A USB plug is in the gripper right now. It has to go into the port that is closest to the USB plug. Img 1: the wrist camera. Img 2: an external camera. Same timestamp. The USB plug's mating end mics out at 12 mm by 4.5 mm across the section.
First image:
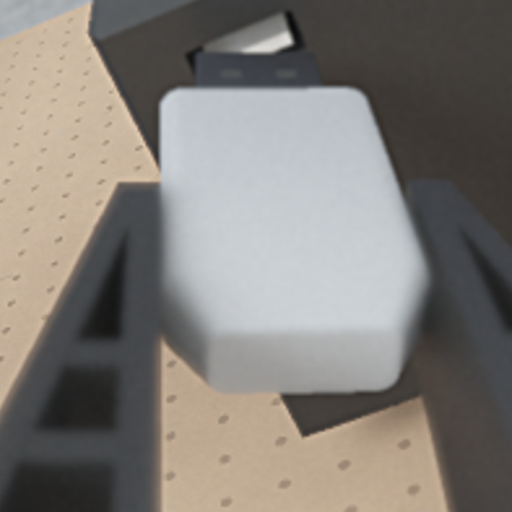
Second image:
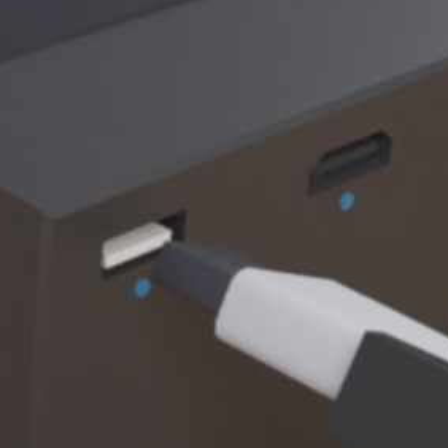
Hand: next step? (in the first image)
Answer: Roll the USB plug 24° anticlockwise, as seen from its rear end. Then guide it straight in.
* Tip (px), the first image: (253,71)
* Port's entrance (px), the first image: (245,50)
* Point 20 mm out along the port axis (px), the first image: (259,141)
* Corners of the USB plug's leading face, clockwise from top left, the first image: (194,51), (313,51), (311,91), (194,92)
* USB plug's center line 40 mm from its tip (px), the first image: (294,299)
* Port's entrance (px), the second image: (144,245)
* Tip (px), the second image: (190,264)
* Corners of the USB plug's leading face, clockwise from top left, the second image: (162,238), (230,249), (216,288), (147,279)
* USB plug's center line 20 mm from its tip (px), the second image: (333,337)
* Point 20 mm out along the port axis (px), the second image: (280,321)
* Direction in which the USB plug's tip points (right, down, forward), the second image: [-0.69, -0.42, 0.58]
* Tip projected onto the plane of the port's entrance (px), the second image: (148,240)
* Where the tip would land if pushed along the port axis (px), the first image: (249,46)
